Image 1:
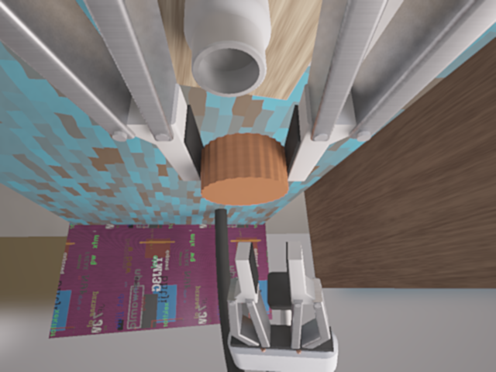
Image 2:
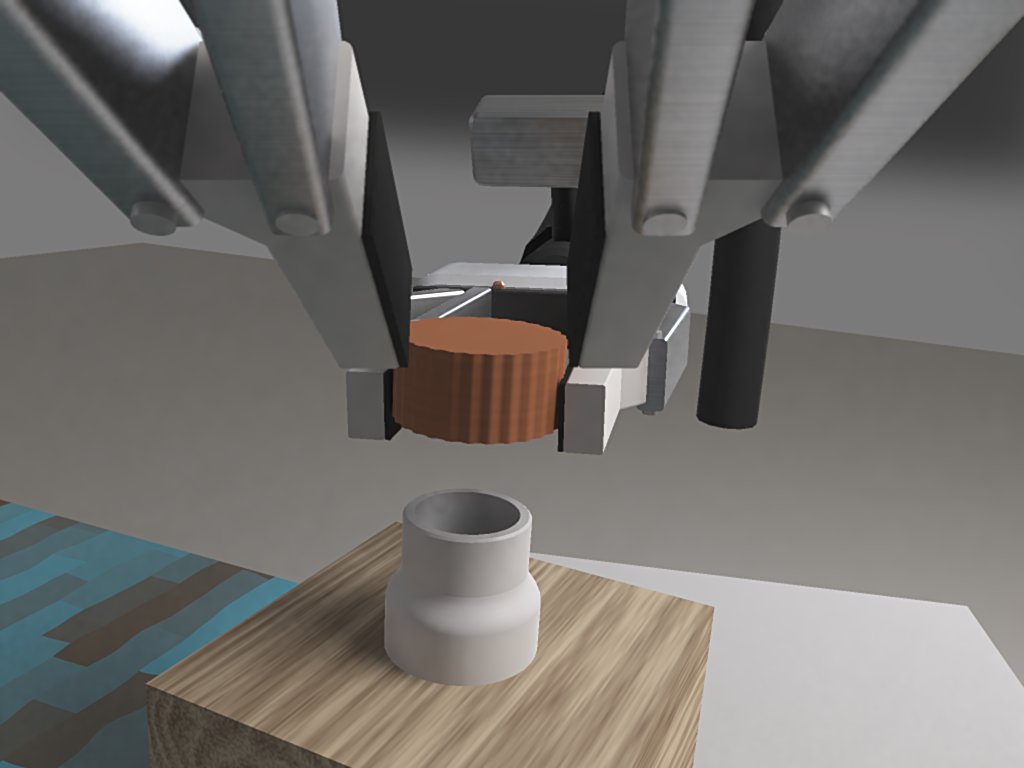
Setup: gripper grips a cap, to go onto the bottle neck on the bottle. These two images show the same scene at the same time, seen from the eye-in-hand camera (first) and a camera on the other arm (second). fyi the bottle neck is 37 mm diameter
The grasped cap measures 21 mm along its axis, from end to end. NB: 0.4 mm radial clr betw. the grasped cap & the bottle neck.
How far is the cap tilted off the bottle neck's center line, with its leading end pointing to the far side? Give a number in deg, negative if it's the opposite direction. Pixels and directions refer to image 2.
0
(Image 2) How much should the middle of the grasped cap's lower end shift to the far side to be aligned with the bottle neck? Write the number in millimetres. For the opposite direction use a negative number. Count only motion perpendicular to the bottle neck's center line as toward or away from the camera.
20
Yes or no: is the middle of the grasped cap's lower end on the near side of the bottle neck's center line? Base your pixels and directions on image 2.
Yes
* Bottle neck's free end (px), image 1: x=229, y=73
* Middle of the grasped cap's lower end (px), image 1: x=243, y=154
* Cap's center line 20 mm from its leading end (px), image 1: x=244, y=190
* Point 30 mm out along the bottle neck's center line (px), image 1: x=231, y=125
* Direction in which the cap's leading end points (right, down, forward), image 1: [-0.05, -0.94, 0.34]
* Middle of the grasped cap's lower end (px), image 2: x=477, y=416
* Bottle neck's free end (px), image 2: x=467, y=512
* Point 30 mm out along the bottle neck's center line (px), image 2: x=473, y=412
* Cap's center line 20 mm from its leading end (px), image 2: x=481, y=339
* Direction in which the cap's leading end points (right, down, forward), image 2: [-0.06, 0.96, 0.27]
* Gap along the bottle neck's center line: 35 mm
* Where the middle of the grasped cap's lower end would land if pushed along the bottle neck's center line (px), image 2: x=470, y=542
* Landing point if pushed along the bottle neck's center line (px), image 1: x=240, y=98
